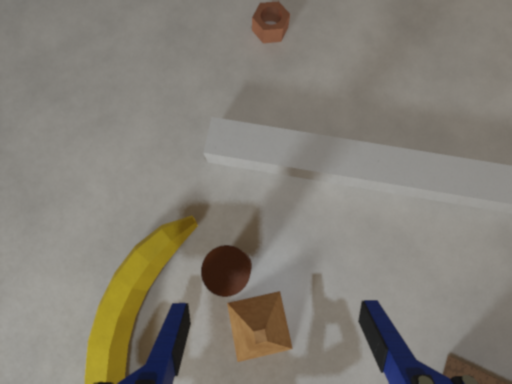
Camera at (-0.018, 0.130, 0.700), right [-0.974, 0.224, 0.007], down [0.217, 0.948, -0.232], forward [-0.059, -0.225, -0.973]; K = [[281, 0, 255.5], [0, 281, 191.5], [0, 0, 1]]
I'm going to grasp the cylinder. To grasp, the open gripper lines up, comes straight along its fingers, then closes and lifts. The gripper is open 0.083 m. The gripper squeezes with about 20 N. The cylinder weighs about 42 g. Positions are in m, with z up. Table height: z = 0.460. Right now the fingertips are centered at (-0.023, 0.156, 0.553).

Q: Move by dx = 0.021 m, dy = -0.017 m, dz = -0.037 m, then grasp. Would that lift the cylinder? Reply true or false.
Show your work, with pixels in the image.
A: Open fingertips: (164, 281) and (297, 279)
Their height above the table: 0.056 m
Way in: clear.
The fingers overlap it by 0.019 m from their tips.
Width at the pads: 0.024 m
Once gripped, the pads press on it about 10° from head-on.
Weight: about 42 g
Center of mass: (232, 267)
The pads can hold that.
Answer: true

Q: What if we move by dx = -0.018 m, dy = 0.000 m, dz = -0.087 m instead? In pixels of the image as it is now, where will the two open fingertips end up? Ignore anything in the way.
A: (236, 287) and (341, 285)

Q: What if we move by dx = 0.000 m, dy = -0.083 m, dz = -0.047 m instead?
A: (184, 179) and (300, 178)

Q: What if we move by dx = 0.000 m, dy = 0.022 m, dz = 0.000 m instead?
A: (197, 362) and (373, 359)
